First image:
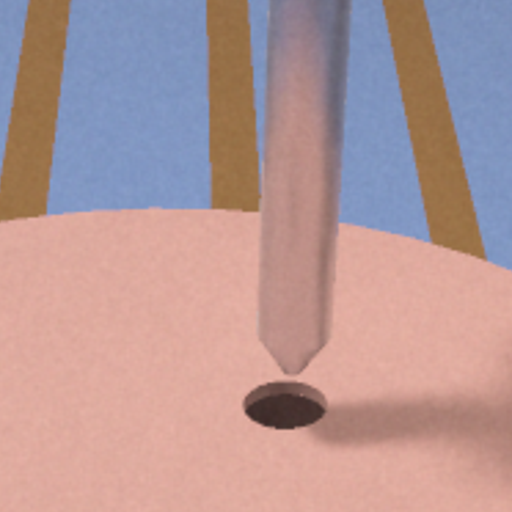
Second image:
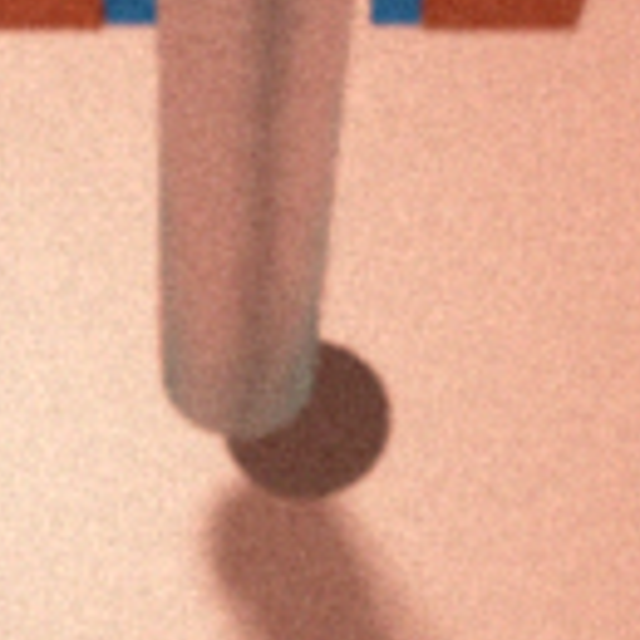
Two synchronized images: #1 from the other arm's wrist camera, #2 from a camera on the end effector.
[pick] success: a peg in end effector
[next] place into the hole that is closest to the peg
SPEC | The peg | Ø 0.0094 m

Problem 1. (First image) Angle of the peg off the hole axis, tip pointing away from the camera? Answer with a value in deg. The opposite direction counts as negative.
-1
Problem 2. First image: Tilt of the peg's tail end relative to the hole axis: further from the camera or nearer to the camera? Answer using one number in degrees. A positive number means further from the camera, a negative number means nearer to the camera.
1
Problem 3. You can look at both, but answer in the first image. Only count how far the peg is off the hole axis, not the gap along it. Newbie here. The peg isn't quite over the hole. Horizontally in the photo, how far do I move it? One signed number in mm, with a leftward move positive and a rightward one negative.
+0.9 mm
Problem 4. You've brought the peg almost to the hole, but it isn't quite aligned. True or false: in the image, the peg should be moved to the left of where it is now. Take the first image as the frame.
True
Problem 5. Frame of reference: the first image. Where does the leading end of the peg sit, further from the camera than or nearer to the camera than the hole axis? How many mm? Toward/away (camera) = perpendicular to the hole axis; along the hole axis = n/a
nearer, 4.9 mm
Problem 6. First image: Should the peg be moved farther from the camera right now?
Yes
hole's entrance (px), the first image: (285, 404)
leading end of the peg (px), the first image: (292, 370)
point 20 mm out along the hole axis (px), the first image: (285, 271)
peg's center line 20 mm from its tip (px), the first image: (299, 229)
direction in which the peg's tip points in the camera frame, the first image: [-0.06, 0.83, 0.56]
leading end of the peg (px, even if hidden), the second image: (235, 399)
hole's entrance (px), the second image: (305, 417)
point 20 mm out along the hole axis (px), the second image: (306, 281)
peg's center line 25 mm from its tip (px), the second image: (244, 227)
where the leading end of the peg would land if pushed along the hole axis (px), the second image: (238, 453)
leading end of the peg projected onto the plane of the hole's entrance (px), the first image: (292, 426)
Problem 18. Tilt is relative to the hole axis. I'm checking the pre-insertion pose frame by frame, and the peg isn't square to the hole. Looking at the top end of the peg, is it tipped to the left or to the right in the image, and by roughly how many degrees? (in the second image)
To the right, about 2°
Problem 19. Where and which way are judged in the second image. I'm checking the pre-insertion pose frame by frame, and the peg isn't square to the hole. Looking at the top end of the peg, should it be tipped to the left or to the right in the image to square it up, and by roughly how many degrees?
To the left, about 2°
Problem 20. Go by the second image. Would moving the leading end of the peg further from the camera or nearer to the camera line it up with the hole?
further
